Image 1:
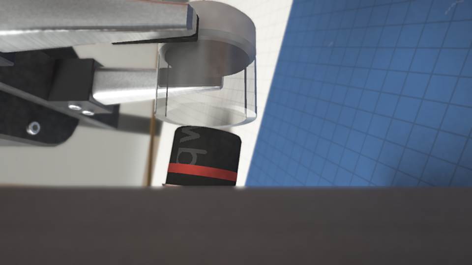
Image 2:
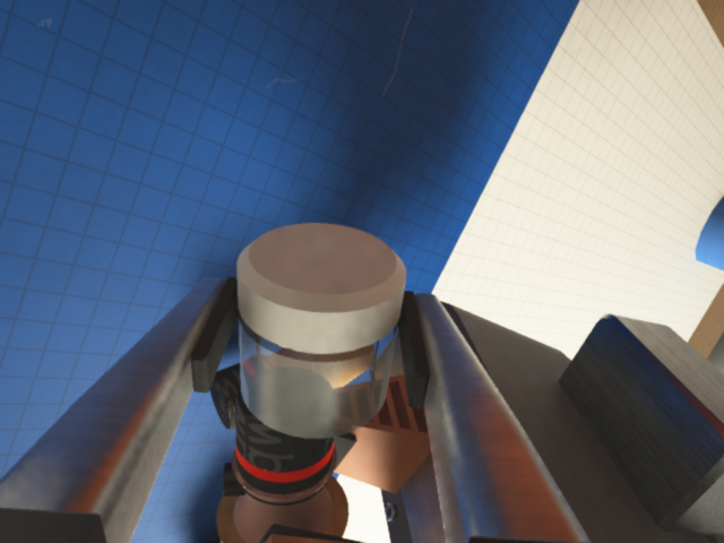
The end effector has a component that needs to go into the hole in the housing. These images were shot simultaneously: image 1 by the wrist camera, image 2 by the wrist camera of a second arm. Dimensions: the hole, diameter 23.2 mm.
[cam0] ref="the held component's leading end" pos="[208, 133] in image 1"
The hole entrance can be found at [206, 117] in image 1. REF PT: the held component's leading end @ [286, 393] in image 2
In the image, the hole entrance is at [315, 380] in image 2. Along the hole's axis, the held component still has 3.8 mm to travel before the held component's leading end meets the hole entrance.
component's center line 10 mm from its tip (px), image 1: [203, 166]
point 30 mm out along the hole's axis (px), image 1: [203, 226]
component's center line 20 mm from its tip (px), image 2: [284, 468]
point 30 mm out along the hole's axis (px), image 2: [308, 477]
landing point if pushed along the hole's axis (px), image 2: [286, 380]
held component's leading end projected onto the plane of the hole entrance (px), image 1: [209, 121]
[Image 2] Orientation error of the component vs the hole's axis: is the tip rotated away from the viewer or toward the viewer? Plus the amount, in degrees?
away, 8 deg
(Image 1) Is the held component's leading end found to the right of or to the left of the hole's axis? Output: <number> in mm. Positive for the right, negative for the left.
+1
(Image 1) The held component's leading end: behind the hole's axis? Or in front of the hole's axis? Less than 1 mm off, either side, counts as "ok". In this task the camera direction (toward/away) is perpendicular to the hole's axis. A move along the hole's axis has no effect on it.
behind
